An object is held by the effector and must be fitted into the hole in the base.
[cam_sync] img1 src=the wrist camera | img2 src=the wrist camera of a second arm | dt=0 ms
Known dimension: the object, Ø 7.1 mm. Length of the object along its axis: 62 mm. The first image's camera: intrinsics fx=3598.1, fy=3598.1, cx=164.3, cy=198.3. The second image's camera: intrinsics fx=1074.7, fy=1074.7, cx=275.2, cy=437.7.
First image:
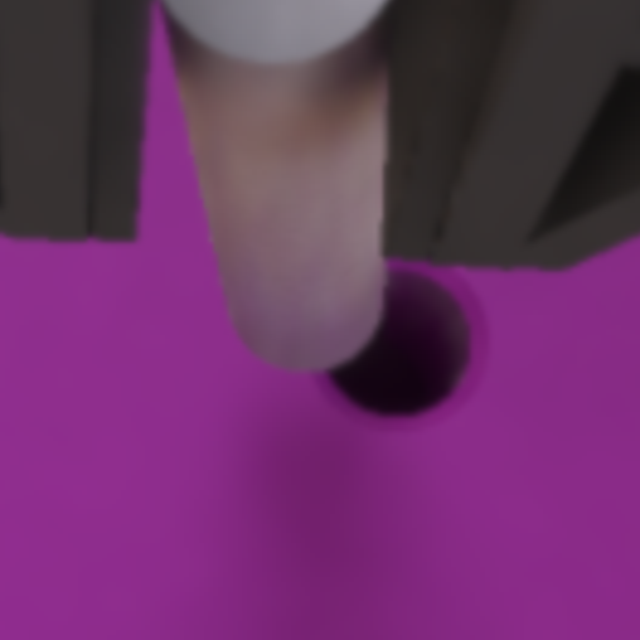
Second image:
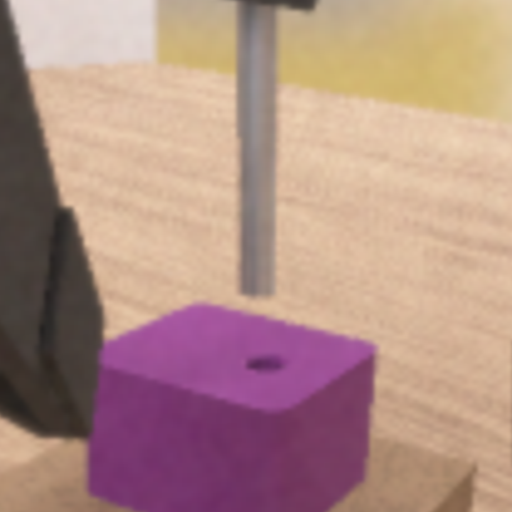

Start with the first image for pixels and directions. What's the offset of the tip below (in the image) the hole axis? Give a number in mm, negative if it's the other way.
0
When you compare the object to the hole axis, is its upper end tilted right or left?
left
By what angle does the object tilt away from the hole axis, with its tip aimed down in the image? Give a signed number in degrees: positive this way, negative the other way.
0
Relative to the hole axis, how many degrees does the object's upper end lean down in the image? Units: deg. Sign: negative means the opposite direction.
0
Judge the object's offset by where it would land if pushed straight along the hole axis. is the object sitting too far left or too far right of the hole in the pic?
too far left
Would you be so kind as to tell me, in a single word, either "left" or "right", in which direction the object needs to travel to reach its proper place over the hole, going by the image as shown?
right
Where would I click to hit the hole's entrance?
(397, 340)
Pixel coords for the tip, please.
(304, 293)
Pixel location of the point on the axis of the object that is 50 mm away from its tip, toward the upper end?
(282, 37)
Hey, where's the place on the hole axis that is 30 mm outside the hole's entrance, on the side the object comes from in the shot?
(460, 227)
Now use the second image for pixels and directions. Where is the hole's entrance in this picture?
(265, 362)
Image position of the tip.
(256, 292)
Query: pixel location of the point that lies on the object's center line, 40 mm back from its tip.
(257, 70)
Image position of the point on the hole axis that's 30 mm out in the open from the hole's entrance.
(271, 206)
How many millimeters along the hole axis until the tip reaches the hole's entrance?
12 mm
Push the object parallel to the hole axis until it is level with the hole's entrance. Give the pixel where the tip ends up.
(254, 353)
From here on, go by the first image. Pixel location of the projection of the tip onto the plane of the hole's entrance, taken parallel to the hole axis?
(289, 335)
